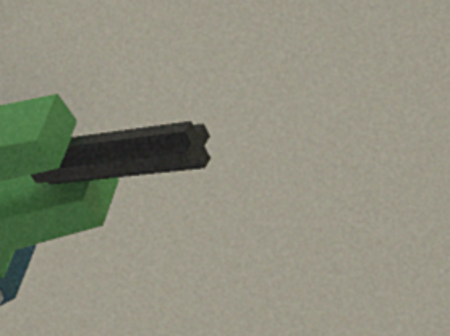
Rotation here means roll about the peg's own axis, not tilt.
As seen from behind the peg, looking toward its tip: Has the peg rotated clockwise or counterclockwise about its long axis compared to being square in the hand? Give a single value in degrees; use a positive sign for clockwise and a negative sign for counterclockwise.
-6
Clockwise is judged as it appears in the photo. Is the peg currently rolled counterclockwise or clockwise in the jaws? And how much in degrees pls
Clockwise, 6°
